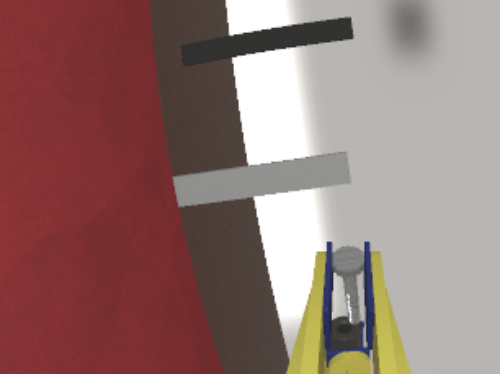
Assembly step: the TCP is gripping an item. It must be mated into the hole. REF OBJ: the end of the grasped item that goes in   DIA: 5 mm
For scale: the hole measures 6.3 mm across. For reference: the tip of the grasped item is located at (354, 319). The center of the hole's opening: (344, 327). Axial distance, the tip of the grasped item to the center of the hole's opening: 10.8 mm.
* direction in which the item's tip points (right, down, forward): [0.07, 0.83, 0.55]
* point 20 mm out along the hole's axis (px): (343, 294)
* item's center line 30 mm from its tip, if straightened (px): (354, 263)
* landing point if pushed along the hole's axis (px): (354, 336)
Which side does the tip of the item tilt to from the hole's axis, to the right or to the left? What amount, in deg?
right, 4°
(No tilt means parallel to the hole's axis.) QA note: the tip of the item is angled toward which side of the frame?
Right
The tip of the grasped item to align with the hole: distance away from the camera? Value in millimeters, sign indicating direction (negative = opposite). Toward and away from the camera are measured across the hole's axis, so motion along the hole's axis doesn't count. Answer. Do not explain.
5.5
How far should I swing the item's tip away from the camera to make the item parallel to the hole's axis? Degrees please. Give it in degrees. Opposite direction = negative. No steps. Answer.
-9
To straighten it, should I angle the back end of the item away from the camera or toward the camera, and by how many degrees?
Away from the camera, 9 degrees
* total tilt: 10°
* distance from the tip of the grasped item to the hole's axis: 6.9 mm
